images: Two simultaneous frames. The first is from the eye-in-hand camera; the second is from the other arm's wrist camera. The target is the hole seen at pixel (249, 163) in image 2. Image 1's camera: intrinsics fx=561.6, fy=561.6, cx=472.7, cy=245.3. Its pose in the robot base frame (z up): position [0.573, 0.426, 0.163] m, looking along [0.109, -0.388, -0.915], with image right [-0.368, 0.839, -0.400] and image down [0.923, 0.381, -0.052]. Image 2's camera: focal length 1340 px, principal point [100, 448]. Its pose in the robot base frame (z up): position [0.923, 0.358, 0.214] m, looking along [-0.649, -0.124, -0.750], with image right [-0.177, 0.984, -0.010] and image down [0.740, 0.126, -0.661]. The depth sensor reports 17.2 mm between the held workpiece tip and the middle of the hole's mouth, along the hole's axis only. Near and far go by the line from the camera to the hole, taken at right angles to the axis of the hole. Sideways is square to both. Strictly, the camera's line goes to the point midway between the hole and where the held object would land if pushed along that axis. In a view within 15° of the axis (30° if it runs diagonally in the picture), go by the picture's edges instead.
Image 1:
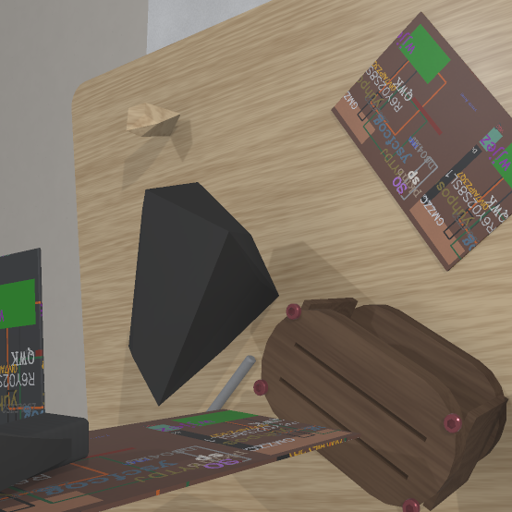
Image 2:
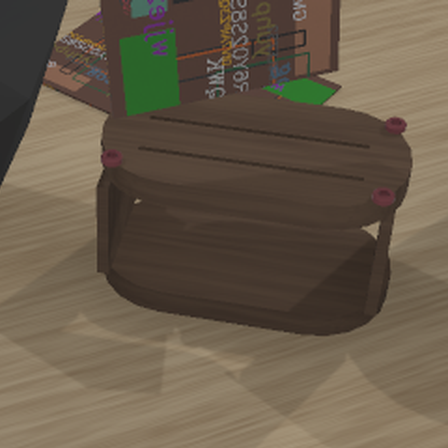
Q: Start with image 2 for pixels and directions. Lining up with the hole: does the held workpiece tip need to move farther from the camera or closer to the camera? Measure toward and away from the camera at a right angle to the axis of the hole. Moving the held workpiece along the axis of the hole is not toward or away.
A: closer
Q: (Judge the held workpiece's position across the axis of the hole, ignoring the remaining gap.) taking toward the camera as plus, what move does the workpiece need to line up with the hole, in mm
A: +2.3 mm
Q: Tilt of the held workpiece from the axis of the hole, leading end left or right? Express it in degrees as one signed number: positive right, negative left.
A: 6
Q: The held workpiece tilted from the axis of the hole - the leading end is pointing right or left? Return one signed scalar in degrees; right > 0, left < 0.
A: 6
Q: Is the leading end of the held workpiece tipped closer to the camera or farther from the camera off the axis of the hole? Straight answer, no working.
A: closer
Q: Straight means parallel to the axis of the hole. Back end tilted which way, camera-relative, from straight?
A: Away from the camera.
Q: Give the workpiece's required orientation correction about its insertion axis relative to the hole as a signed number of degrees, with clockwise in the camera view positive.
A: 27°
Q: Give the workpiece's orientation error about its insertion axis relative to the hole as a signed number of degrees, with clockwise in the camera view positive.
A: -27°
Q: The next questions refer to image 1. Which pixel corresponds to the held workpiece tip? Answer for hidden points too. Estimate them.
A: [287, 421]
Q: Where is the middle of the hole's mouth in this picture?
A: [339, 425]
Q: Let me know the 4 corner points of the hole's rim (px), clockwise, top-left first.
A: [282, 378], [406, 474], [404, 478], [280, 381]
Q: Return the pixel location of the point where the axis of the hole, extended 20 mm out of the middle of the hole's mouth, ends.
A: [295, 442]
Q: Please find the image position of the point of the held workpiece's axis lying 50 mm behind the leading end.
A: [104, 460]
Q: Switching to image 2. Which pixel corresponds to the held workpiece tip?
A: [226, 94]
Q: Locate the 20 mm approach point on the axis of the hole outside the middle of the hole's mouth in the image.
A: [255, 91]
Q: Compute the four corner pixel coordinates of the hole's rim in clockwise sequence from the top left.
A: [142, 146], [360, 177], [359, 180], [141, 150]
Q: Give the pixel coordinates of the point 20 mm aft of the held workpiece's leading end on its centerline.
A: [222, 14]
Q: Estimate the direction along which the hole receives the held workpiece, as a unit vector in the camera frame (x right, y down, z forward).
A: [0.01, 0.66, 0.75]
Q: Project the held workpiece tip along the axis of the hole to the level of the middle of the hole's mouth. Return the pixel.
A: [221, 155]
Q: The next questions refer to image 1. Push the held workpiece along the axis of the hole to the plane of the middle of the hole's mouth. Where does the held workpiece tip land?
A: [325, 408]
